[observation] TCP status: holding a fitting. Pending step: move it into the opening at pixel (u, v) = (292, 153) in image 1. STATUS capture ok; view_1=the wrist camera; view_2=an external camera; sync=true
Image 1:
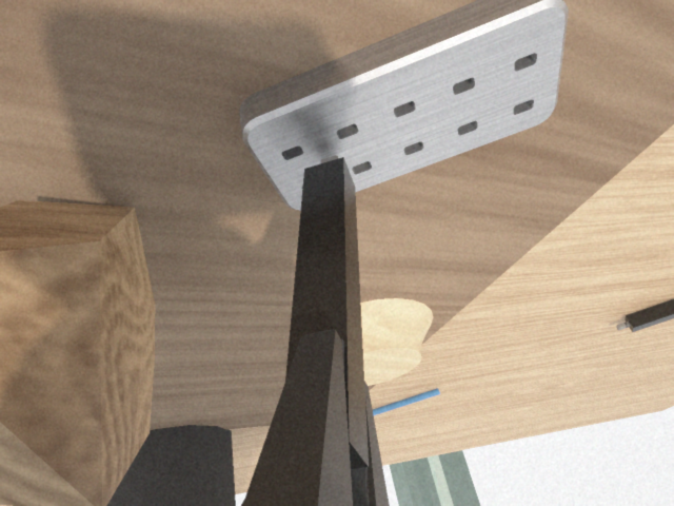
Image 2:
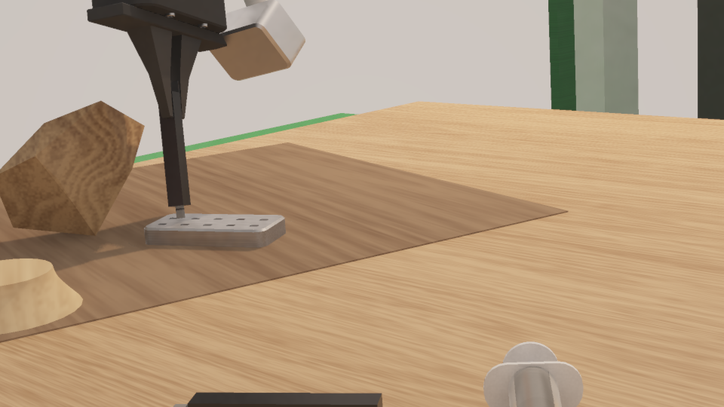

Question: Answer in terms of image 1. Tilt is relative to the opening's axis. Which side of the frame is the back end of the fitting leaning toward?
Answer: Left

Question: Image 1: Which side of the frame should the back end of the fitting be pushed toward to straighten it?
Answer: Right

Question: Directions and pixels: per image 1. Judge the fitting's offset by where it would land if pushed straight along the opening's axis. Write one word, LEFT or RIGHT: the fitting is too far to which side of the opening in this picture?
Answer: RIGHT

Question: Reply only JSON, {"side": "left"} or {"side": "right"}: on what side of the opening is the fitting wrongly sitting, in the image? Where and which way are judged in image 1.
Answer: {"side": "right"}

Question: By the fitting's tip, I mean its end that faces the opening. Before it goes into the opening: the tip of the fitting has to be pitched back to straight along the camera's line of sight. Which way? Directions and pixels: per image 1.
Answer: Toward the lens

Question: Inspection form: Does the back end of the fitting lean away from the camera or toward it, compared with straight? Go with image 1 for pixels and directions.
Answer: The back end leans 12° toward the camera.

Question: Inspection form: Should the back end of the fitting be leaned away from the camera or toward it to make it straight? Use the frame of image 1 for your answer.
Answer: The back end should be leaned 12° away from the camera.

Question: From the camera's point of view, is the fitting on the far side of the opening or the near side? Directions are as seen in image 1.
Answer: The far side
